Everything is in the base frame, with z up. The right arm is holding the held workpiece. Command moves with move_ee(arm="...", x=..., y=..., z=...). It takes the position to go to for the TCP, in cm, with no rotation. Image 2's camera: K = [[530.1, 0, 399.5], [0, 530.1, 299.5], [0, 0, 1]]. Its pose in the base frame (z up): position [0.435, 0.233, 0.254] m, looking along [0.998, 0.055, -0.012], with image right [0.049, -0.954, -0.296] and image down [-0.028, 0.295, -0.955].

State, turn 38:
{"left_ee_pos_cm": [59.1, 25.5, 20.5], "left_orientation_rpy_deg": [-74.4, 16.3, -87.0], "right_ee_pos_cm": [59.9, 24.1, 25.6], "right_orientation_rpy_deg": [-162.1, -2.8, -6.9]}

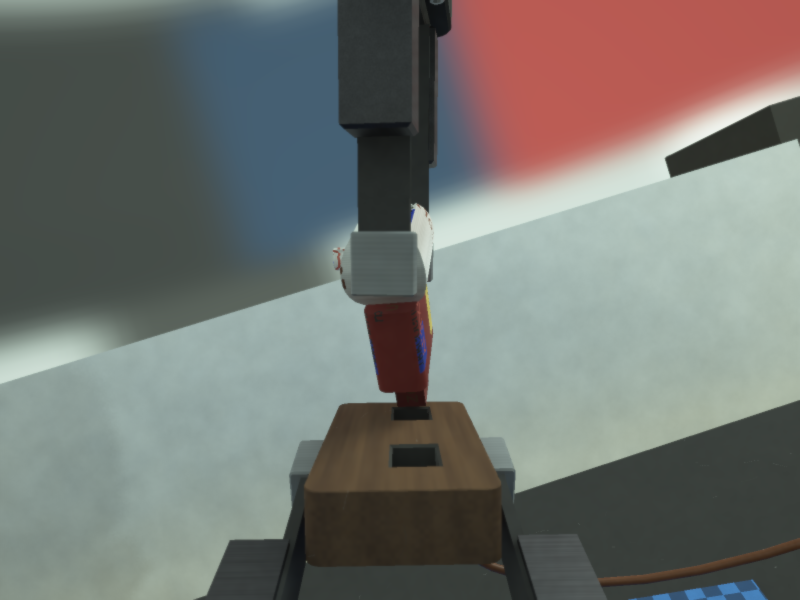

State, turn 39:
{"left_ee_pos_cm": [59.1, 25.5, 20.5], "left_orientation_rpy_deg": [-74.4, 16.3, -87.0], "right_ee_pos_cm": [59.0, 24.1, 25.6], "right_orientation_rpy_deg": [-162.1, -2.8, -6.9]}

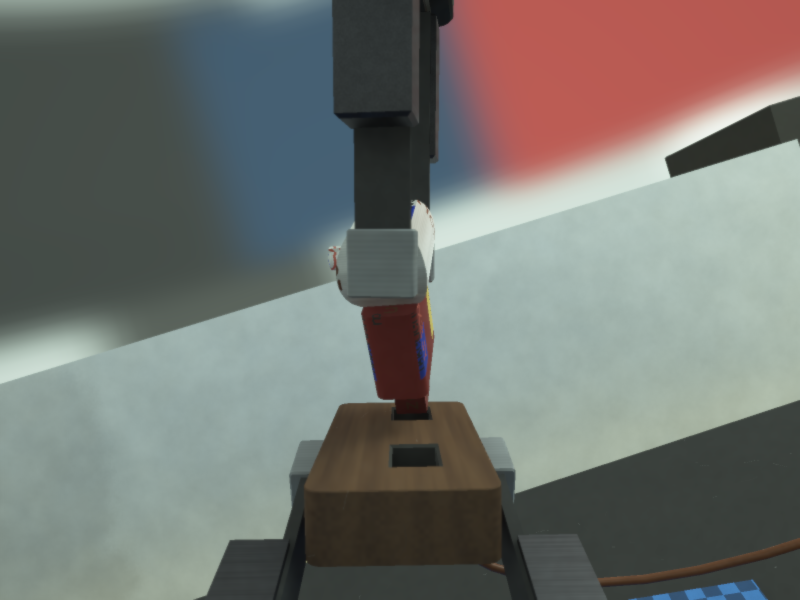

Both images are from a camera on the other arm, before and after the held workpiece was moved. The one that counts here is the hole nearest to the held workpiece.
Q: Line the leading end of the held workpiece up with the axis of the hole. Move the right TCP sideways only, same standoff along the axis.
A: move_ee(arm="right", x=58.6, y=24.2, z=25.6)

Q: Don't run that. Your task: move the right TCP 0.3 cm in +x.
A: move_ee(arm="right", x=59.3, y=24.1, z=25.6)
